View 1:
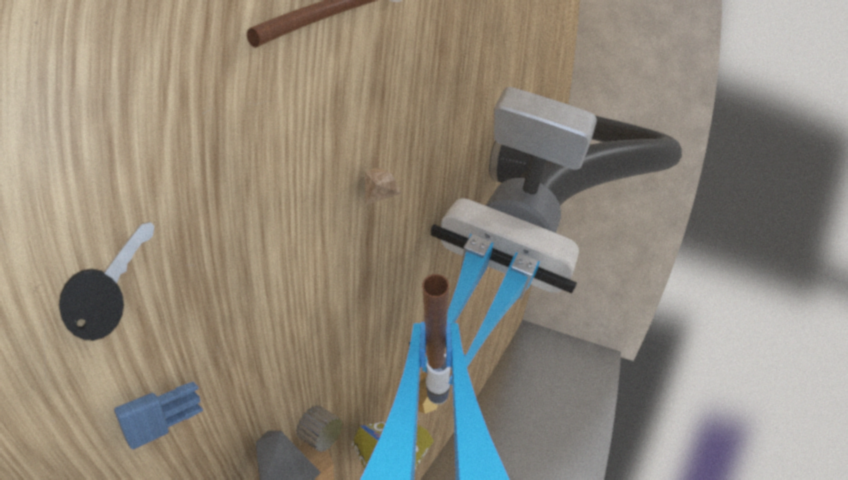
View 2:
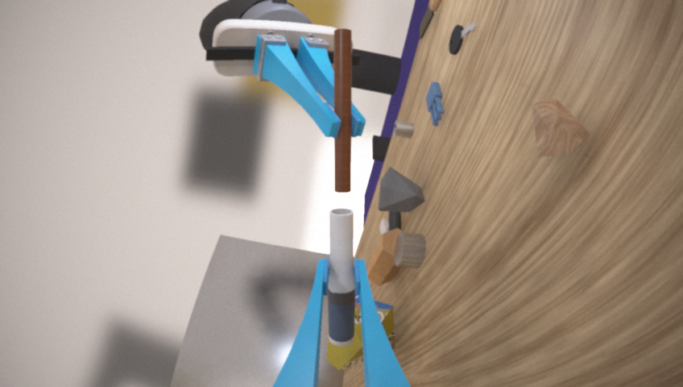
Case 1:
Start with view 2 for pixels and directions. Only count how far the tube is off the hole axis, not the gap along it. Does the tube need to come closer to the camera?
Yes.
